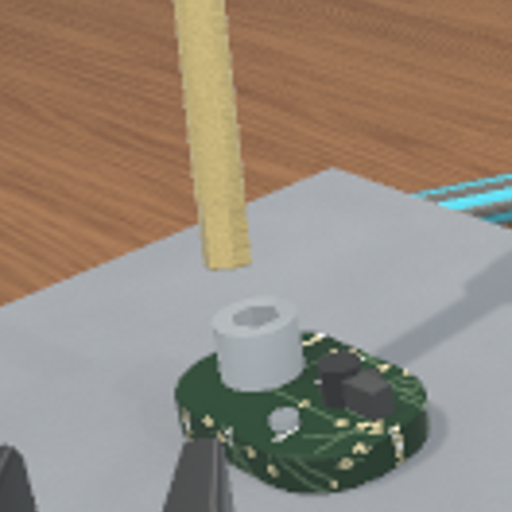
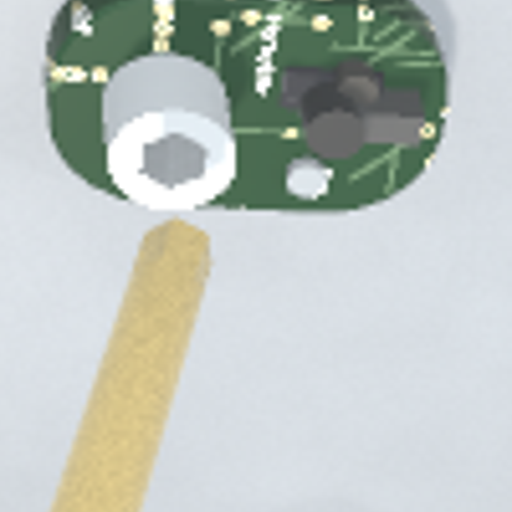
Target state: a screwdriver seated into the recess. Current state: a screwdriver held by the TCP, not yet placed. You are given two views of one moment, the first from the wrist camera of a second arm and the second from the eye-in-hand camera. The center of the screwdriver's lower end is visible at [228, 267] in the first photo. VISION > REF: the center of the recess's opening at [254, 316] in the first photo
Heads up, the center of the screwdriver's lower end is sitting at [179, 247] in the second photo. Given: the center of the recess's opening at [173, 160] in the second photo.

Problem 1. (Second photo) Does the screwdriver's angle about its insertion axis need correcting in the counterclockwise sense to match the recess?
No.
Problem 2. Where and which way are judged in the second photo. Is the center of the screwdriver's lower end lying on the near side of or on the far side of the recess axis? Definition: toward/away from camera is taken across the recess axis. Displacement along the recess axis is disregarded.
Far side
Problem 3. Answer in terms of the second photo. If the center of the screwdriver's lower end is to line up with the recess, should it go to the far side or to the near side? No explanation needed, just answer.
Near side
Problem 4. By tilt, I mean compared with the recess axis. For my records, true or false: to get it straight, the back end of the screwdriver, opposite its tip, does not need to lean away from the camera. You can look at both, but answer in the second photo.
False
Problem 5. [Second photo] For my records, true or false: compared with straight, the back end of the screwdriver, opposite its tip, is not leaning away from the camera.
True
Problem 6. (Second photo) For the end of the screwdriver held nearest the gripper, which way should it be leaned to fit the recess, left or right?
right
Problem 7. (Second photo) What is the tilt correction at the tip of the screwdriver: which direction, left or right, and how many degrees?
Left, 11°
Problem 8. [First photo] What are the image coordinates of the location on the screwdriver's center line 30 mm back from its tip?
[205, 63]
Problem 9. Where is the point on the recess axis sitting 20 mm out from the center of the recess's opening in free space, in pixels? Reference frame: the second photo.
[192, 291]
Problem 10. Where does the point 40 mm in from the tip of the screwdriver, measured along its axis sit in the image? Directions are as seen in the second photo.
[115, 449]
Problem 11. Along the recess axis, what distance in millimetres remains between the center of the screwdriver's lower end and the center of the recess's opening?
9.7 mm
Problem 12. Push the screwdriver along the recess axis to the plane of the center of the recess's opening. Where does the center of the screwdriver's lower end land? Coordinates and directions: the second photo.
[170, 185]
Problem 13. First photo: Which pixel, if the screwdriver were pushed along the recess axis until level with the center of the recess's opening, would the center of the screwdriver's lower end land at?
[237, 324]
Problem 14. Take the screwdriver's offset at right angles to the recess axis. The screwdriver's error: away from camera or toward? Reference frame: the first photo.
Toward the camera.
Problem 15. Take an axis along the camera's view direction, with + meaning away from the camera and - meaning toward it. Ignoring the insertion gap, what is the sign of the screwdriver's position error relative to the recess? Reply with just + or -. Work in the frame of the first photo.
-
